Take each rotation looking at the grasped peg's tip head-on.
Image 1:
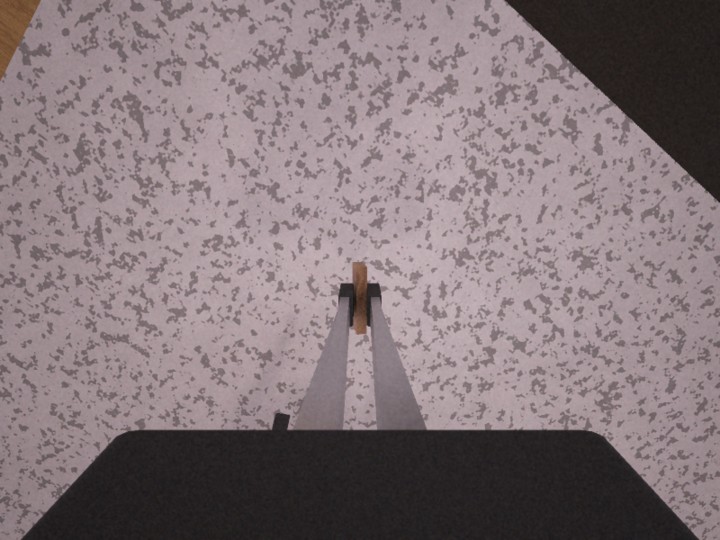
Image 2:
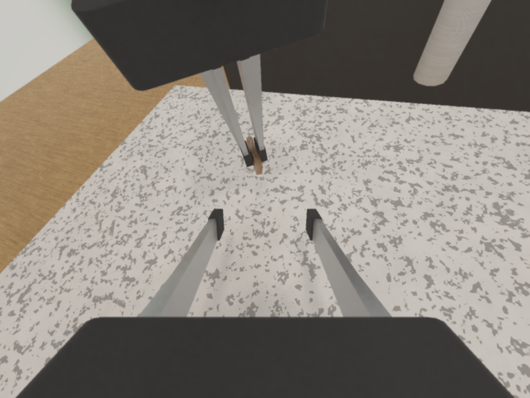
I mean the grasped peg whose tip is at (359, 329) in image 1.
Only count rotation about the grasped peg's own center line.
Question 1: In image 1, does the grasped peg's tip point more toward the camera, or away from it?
away

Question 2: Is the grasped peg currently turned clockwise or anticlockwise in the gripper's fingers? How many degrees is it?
clockwise, 12°
